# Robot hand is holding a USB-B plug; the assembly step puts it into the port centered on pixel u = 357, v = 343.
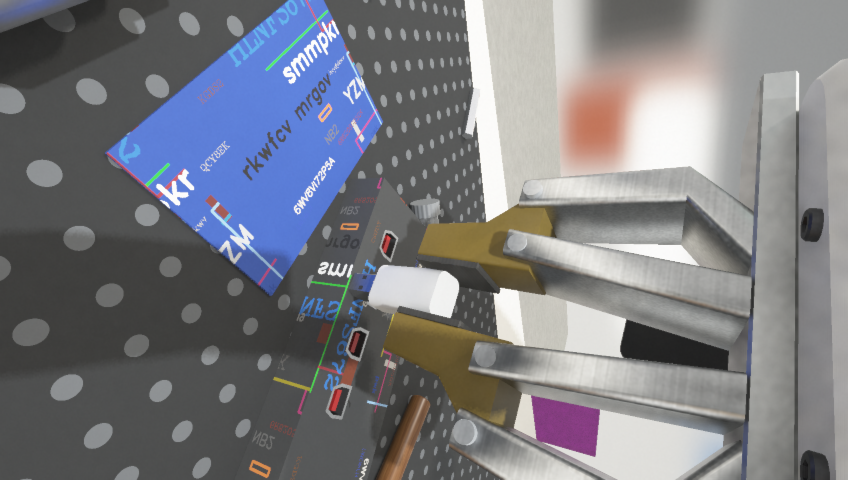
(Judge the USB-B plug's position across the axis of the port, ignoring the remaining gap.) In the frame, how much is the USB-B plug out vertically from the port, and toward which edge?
19 mm, toward the top edge

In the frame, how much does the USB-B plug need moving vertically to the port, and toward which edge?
19 mm, toward the bottom edge

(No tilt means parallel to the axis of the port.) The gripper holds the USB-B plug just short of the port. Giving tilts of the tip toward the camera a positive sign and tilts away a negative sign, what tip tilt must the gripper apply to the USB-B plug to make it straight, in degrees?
+12°

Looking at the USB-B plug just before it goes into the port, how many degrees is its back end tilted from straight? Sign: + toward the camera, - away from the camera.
+12°

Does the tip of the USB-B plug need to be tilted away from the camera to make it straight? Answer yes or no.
no

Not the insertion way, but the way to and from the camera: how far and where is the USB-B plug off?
7 mm too close to the camera

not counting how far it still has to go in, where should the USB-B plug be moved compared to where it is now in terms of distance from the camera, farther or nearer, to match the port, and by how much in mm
farther, 7 mm

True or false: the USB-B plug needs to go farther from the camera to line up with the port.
True
